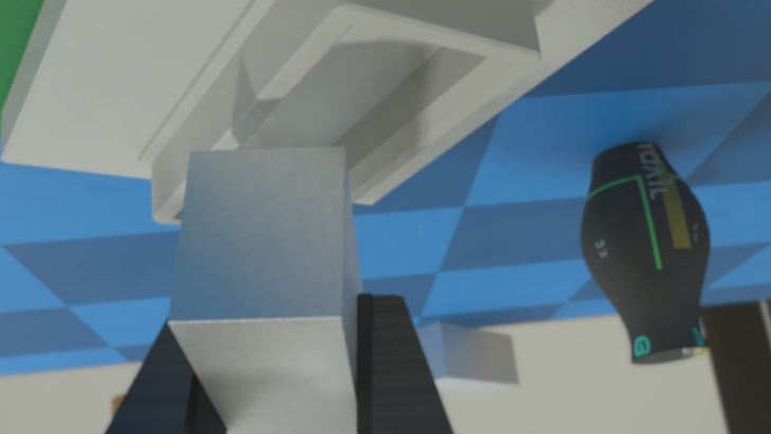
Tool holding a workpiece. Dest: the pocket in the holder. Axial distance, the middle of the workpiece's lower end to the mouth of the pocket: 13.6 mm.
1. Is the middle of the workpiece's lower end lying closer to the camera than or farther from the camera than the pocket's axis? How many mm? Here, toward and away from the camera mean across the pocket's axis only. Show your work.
Leading end at [296, 265], pocket at [321, 152]
Gap along the axis ≈ 13.6 mm
Pushed straight in, it lands at [289, 175]
Its miss has a component of 20.8 px farther from the camera
Scale that way ≈ 2.97 px/mm
Offset = 20.8 / 2.97 = 7.0 mm
Final answer: 7.0 mm farther

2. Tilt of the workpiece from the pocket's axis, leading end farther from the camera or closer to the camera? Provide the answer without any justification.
Farther

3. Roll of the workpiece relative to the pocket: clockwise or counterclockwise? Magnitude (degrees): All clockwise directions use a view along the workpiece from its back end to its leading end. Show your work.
Across its leading end, its midline runs from [233, 267] to [359, 263]
Matched to the pocket, that would run from [237, 249] to [351, 280]
So it's rolled about 33° counterclockwise
Final answer: 33° counterclockwise

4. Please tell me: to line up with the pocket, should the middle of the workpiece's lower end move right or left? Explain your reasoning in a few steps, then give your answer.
Leading end at [296, 265], pocket at [321, 152]
Gap along the axis ≈ 13.6 mm
Pushed straight in, it lands at [289, 175]
Its miss has a component of 34.0 px left
Scale that way ≈ 7.21 px/mm
Offset = 34.0 / 7.21 = 4.7 mm
Final answer: Right

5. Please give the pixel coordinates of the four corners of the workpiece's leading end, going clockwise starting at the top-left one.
[190, 150], [344, 145], [369, 345], [263, 348]

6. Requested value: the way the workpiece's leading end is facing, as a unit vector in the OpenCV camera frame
[-0.02, -0.85, 0.53]

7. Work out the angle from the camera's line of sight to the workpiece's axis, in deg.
60

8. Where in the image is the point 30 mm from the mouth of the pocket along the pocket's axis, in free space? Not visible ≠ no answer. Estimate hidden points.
[342, 370]

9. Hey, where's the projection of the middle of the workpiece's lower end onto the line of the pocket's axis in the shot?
[330, 246]
